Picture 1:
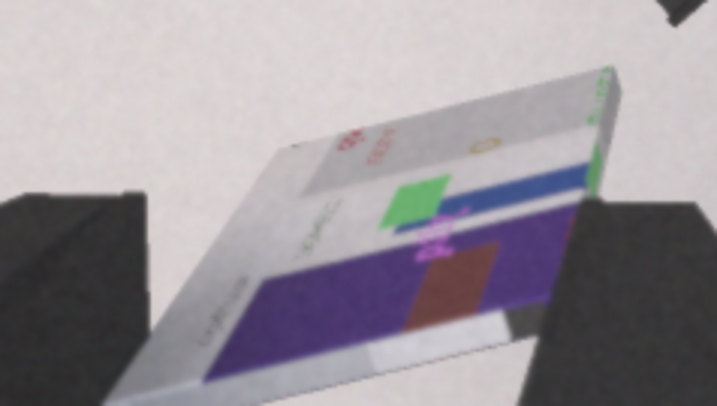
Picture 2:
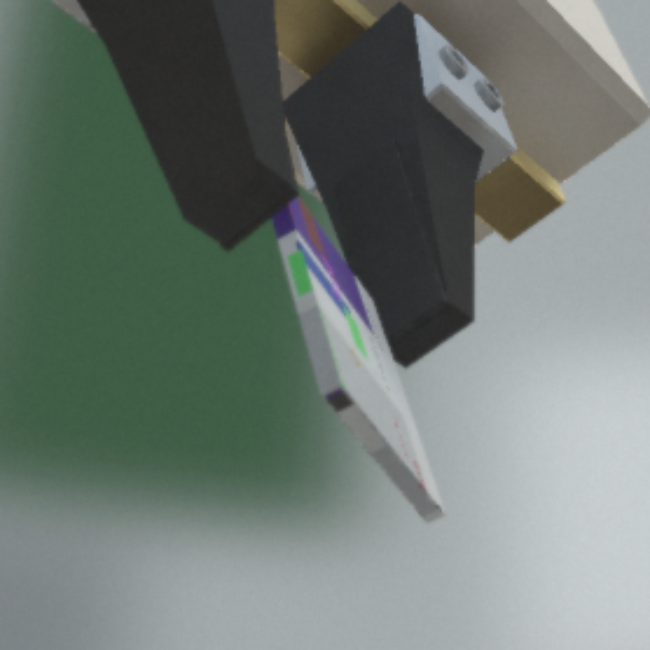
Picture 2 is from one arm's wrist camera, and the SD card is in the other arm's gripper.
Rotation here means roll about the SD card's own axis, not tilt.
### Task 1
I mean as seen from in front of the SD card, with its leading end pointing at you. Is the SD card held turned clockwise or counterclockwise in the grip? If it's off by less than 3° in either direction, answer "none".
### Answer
Clockwise
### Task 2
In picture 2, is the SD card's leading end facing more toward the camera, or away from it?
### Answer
Toward
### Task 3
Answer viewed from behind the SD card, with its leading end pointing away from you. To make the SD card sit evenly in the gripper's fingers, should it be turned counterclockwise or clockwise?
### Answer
Clockwise
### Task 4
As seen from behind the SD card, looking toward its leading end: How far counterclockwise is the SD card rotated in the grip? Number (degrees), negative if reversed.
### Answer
+15
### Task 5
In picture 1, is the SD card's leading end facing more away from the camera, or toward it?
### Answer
Away
